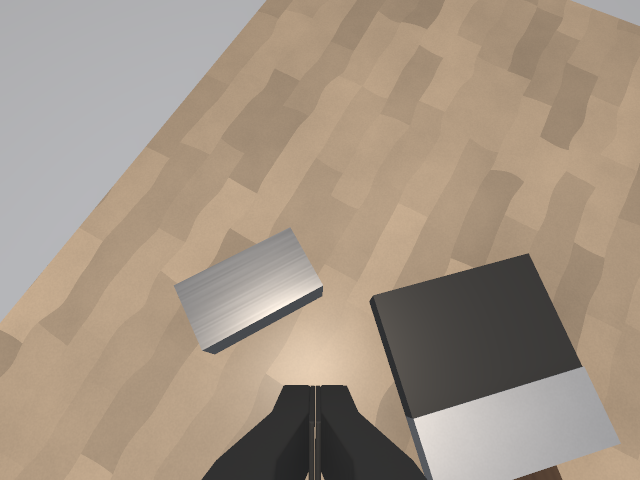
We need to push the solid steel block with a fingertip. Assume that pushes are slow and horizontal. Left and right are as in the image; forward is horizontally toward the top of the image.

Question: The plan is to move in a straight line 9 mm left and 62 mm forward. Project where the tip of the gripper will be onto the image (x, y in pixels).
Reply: (294, 246)

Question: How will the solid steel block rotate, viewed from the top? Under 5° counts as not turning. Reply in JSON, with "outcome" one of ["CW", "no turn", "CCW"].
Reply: {"outcome": "CCW"}

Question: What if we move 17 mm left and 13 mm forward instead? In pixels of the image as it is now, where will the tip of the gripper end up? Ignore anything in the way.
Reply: (268, 372)

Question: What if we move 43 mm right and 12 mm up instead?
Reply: (447, 414)

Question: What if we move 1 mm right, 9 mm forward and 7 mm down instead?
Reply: (317, 384)
